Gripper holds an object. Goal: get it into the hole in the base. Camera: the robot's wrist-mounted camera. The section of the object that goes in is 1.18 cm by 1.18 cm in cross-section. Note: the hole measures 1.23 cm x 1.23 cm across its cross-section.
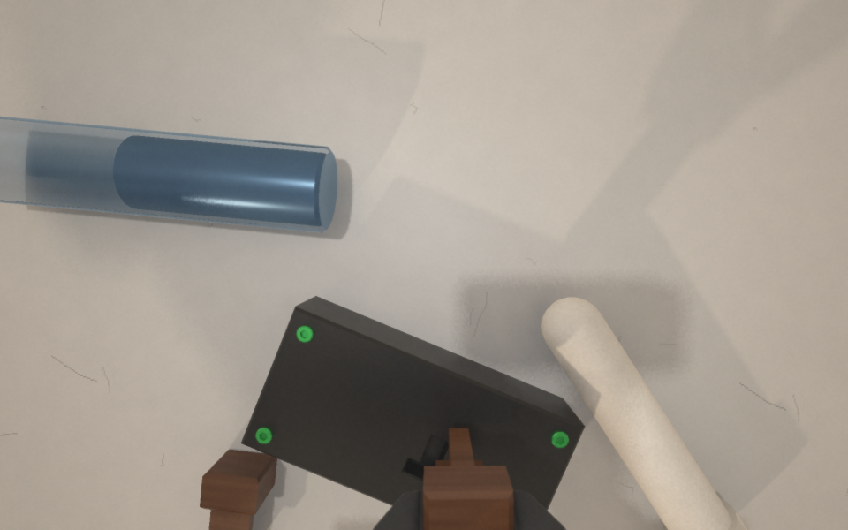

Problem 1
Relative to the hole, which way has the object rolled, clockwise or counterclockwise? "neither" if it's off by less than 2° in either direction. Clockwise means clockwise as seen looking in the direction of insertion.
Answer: Counterclockwise
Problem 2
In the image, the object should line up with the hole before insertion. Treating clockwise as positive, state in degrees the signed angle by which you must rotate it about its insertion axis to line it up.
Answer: +24°
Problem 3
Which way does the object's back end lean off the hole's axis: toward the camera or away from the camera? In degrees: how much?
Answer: 0°
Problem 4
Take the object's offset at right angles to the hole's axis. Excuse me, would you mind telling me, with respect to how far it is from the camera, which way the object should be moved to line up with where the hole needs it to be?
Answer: Farther from the camera
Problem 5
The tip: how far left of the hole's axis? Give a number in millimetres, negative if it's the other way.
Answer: -7
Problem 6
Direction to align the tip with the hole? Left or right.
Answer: Left
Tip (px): [458, 449]
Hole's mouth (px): [432, 460]
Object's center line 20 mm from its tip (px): [463, 492]
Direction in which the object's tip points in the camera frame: [0.02, -0.06, 1.00]
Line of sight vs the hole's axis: 26°
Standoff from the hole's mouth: 6 mm
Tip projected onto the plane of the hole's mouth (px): [457, 439]
